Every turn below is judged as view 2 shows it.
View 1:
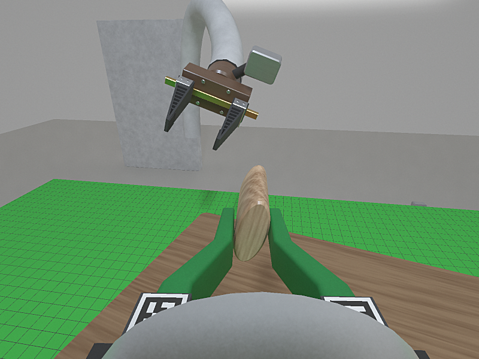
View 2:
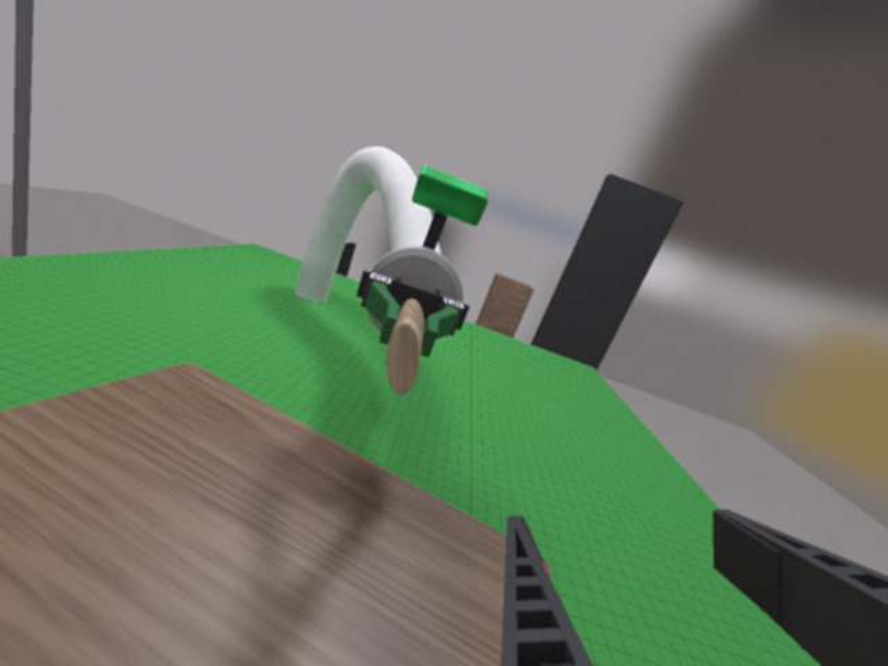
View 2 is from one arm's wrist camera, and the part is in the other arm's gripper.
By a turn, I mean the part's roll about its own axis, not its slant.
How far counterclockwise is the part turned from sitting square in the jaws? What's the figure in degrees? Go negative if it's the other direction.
14.1
